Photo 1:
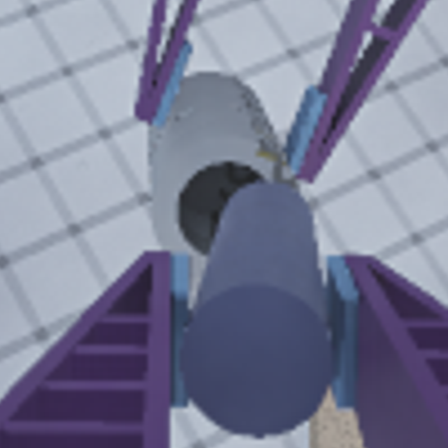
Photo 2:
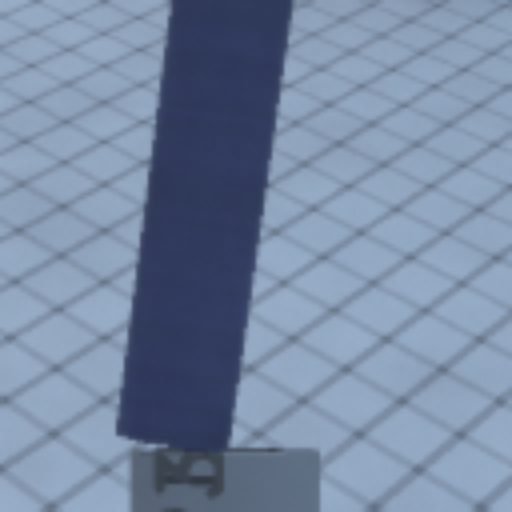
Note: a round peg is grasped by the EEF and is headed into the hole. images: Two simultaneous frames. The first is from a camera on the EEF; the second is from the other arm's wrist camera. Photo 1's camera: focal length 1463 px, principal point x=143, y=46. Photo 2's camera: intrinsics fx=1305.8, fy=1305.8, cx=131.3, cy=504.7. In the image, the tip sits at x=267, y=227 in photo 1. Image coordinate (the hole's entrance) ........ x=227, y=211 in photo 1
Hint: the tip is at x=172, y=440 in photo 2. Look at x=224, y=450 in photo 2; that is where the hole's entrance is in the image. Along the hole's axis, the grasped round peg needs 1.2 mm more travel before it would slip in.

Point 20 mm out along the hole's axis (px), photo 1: x=237, y=252
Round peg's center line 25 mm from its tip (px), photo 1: x=265, y=256
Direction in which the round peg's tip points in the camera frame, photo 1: [0.10, -0.02, 1.00]
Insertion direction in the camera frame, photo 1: [0.00, -0.15, 0.99]
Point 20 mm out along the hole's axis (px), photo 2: x=223, y=273
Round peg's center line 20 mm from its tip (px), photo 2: x=196, y=264
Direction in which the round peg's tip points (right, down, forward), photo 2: [-0.13, 0.98, 0.16]
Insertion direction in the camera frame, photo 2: [0.01, 1.00, 0.08]
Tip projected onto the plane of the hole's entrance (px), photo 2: x=172, y=451
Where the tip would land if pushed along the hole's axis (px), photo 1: x=266, y=225

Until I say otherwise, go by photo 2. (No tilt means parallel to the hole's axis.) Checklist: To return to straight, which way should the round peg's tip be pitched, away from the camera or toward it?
The tip should be pitched 5° toward the camera.

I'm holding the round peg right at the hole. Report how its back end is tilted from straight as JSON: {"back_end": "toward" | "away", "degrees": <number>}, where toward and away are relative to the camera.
{"back_end": "toward", "degrees": 5}

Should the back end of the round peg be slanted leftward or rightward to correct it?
It should be slanted leftward.

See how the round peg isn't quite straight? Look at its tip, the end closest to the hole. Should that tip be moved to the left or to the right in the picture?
Right

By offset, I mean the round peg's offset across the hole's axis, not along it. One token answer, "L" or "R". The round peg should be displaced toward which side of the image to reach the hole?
R

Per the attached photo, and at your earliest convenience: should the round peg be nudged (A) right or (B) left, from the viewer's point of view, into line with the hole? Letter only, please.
A

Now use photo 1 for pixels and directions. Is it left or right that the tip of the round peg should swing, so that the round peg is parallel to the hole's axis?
Left

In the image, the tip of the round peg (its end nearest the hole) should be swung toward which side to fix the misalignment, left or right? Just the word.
left

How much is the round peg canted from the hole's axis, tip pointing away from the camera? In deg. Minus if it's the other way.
9
